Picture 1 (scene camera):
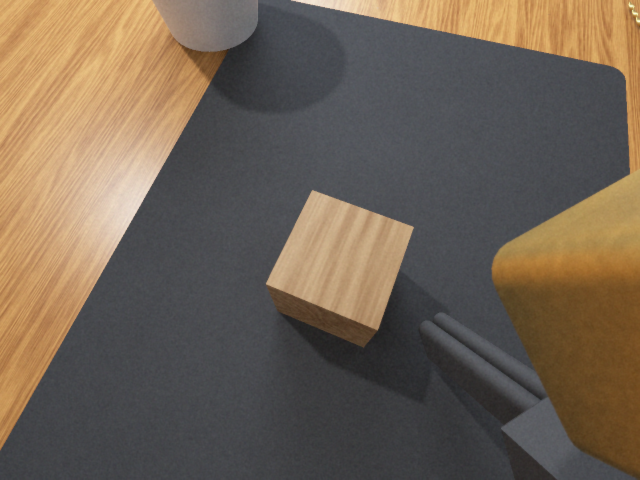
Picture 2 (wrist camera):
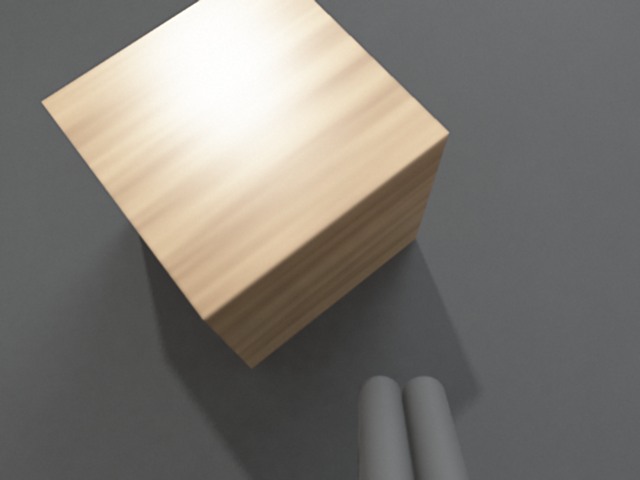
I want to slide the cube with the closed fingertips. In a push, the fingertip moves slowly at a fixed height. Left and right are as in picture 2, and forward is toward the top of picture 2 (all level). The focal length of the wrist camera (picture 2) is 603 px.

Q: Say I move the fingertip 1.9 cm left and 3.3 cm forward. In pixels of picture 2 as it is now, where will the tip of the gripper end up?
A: (299, 250)

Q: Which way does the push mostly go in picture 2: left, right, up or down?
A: up

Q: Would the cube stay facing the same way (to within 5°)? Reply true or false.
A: true
